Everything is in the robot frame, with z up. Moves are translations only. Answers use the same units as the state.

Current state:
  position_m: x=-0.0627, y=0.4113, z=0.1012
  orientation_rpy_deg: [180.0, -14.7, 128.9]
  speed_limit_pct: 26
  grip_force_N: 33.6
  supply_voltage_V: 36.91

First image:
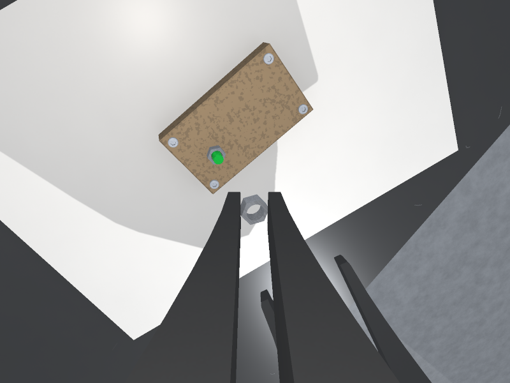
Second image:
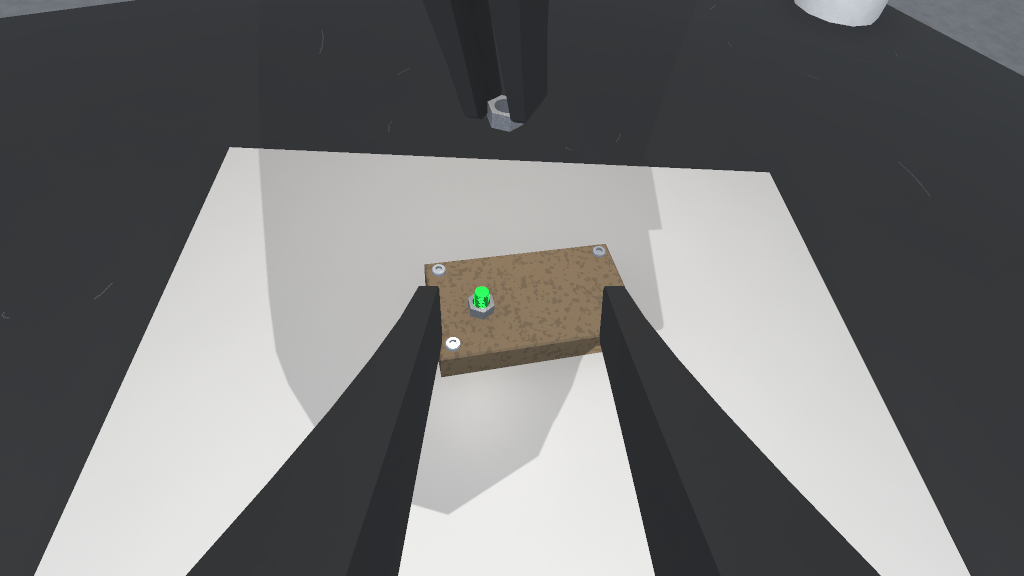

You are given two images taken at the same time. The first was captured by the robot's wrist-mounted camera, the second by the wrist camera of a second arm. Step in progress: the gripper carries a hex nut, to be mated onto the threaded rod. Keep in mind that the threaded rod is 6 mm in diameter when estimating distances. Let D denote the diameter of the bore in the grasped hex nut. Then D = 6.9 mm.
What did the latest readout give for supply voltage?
36.91 V
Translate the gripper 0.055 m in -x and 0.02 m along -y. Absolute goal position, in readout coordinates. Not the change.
x=-0.1177, y=0.3913, z=0.1012
